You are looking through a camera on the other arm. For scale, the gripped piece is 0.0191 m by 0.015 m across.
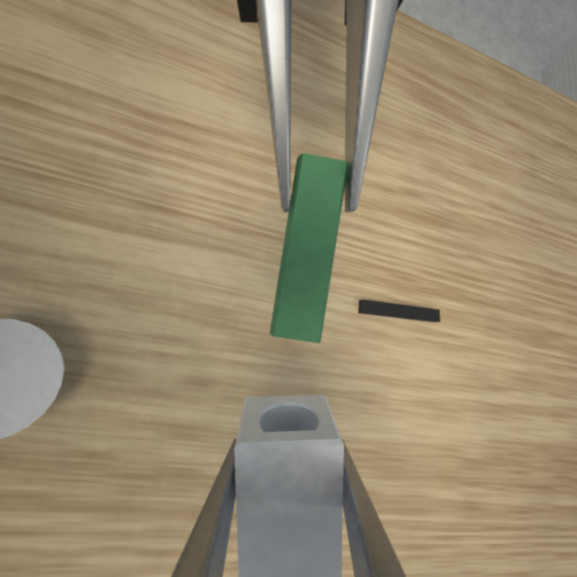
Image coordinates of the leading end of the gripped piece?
[295, 337]
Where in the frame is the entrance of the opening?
[289, 418]
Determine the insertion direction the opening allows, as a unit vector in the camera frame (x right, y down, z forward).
[0.01, 0.99, 0.12]
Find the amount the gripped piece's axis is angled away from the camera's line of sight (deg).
80.8°
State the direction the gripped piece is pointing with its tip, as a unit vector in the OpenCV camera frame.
[-0.16, 0.99, 0.00]
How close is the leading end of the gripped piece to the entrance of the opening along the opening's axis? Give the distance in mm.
28.2 mm
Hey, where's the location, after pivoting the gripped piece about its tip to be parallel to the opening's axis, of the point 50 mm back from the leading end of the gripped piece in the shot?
[294, 197]
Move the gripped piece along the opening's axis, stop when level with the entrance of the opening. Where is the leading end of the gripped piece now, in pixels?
[295, 409]
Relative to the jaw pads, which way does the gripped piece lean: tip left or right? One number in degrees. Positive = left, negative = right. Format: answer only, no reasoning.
9.5
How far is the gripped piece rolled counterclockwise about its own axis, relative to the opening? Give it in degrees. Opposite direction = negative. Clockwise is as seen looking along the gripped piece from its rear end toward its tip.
0.0
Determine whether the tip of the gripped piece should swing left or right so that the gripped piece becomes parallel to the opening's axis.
right
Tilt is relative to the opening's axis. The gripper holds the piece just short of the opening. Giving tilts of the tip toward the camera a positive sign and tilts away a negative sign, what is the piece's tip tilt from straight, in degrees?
+7.1°
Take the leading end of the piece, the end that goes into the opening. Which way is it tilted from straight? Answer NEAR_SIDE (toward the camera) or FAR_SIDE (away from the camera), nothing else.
NEAR_SIDE
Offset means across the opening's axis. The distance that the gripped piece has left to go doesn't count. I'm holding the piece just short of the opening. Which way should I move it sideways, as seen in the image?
Left.
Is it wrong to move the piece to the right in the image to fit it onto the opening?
Yes
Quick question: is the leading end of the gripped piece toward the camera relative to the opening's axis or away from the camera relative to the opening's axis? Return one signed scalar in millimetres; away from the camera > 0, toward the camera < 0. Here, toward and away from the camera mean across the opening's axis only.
6.1
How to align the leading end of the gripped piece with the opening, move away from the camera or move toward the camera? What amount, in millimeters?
toward, 6.1 mm
